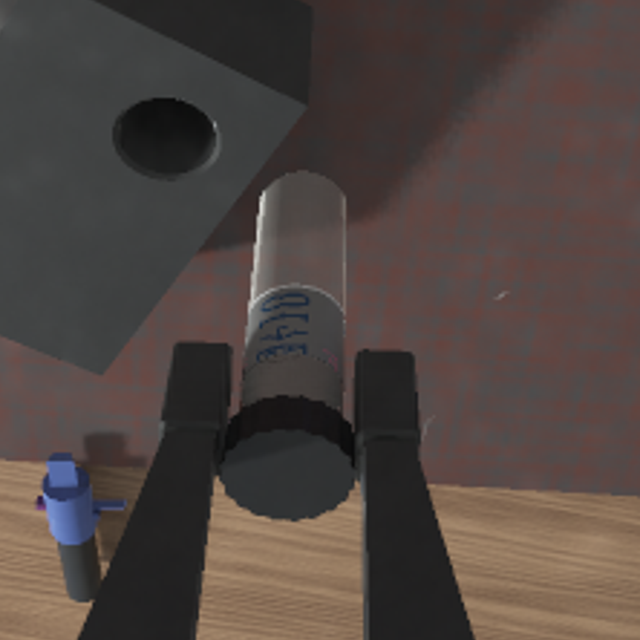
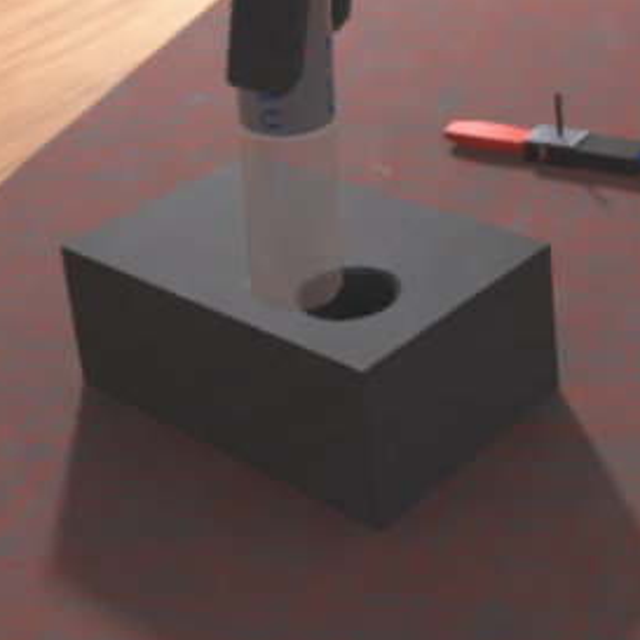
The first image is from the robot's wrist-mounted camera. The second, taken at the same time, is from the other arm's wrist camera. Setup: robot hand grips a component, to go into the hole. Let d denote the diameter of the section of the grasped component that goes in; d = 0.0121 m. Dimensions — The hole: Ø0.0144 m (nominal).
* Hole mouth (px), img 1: [166, 139]
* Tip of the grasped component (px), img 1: [303, 203]
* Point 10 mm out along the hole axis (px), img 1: [158, 184]
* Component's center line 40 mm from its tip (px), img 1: [291, 416]
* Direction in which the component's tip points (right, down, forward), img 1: [0.01, -0.58, 0.82]
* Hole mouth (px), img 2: [348, 292]
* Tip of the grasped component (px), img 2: [296, 289]
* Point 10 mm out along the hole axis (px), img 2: [341, 231]
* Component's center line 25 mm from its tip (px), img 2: [287, 113]
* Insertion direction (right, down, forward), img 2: [0.08, 0.95, 0.29]
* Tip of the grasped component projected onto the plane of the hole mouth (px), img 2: [306, 369]
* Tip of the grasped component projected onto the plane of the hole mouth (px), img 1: [306, 148]

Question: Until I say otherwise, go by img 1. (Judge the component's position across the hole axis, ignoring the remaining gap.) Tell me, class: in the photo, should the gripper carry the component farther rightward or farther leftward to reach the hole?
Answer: It should carry it farther leftward.

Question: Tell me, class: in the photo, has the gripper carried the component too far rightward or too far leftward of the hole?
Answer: It has carried it too far rightward.

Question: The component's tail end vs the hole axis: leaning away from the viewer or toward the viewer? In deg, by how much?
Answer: Toward, 3 degrees

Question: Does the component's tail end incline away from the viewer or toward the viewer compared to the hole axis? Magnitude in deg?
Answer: Toward, 3 degrees

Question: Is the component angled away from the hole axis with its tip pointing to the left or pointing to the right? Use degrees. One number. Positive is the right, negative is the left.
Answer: 1

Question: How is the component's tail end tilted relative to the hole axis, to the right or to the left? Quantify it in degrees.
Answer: Left, 1 degree
